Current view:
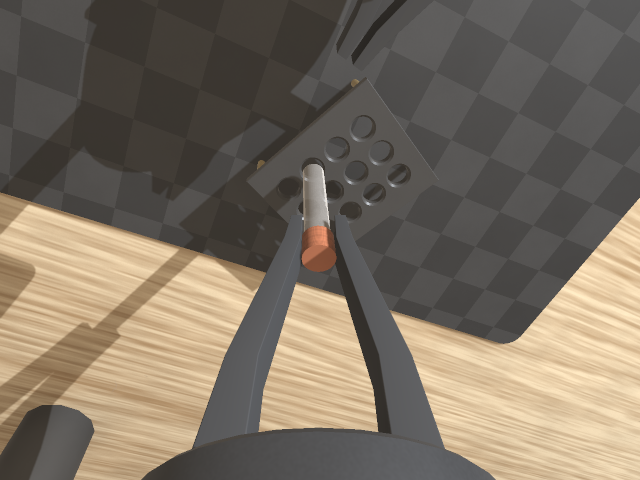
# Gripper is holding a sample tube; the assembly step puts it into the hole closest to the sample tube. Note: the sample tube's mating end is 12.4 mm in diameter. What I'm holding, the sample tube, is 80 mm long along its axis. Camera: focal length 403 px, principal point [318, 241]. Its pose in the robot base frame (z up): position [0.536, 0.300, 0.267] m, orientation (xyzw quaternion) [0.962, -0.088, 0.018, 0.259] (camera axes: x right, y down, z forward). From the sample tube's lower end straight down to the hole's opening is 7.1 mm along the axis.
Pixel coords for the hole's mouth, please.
[312, 169]

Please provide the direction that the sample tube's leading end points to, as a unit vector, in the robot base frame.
[0.06, 0.11, -0.99]

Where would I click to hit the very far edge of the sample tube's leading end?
[314, 180]

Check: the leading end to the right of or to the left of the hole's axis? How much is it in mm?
Right, 0.2 mm

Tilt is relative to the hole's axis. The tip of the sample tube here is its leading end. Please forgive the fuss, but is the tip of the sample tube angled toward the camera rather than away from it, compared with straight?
Yes

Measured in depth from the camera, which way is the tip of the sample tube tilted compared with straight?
Toward the camera

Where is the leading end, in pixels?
[313, 172]

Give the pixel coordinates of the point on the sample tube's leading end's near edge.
[311, 164]

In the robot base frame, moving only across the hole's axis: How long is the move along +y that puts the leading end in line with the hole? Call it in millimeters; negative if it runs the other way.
-0.9

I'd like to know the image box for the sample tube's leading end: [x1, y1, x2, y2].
[303, 164, 322, 181]

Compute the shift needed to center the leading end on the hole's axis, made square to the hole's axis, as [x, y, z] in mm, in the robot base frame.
[-0.2, -0.9, 0.0]

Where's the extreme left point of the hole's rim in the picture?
[301, 172]

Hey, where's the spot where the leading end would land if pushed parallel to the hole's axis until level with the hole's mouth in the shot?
[312, 168]

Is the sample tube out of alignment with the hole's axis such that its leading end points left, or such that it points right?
Right

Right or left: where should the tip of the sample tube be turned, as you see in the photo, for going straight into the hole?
left

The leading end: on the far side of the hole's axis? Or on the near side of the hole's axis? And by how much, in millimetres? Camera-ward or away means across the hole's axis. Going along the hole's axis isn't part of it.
Near side, 0.8 mm

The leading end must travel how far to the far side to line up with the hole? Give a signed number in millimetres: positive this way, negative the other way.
0.8

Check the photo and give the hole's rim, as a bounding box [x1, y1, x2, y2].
[301, 159, 323, 180]
